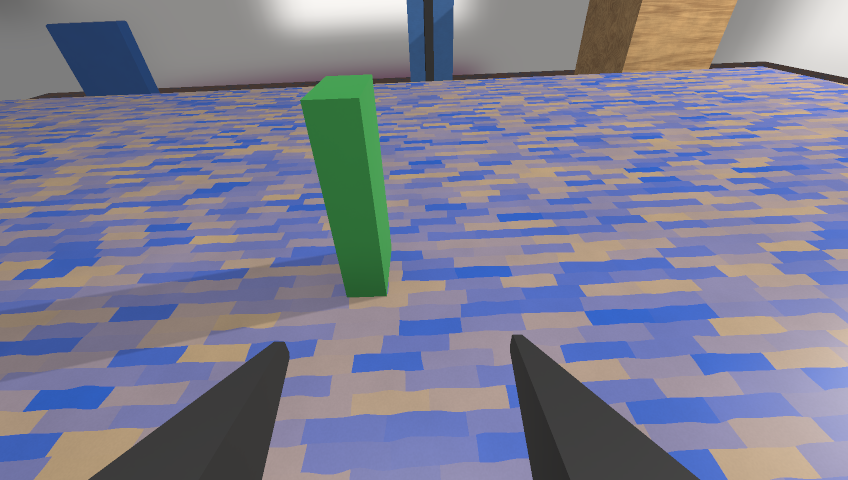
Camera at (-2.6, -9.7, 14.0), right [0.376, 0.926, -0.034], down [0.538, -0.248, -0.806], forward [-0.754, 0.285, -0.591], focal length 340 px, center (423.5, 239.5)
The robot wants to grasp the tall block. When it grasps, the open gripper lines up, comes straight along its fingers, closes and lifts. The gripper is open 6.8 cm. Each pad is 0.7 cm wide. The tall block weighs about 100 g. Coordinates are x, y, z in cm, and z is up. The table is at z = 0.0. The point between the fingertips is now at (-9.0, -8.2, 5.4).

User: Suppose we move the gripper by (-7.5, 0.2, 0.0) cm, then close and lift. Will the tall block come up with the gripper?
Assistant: No.

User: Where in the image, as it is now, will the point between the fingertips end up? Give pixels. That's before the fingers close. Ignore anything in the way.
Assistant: (351, 220)

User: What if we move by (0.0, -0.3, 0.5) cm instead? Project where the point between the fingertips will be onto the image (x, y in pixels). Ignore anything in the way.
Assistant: (386, 336)

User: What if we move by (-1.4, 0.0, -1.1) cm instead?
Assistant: (388, 334)
